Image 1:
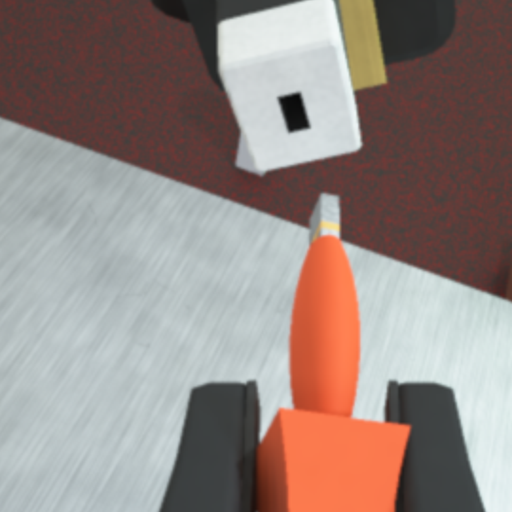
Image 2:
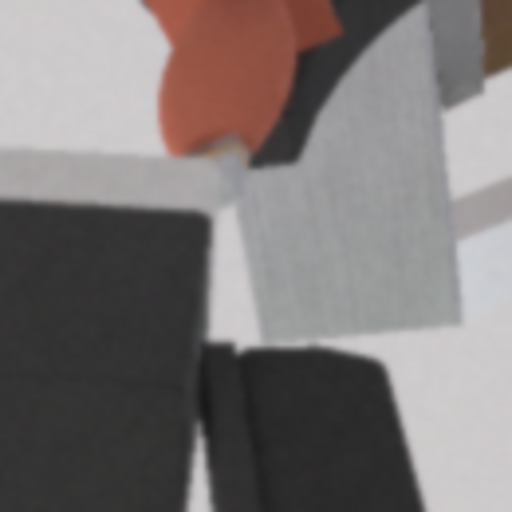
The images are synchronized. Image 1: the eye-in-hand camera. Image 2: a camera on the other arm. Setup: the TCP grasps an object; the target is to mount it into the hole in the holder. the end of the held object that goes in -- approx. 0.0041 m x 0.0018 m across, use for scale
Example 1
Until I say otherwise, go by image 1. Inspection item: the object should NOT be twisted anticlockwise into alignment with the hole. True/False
False

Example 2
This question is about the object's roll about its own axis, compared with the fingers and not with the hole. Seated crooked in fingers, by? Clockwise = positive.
+17°

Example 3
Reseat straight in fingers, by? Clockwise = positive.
-17°

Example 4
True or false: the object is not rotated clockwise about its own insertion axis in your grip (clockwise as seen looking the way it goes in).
False

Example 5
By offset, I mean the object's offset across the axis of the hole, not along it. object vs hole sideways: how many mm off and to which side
2 mm, right

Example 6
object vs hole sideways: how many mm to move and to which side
2 mm, left

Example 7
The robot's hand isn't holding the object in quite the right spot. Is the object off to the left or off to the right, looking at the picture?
It's off to the right.

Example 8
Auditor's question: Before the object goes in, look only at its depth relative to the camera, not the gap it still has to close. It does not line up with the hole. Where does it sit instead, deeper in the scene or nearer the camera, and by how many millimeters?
Deeper in the scene, 6 mm

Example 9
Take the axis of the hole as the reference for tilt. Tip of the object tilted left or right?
Right

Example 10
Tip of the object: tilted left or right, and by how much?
Right by 5°

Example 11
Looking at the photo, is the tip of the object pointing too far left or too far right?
It's pointing too far right.
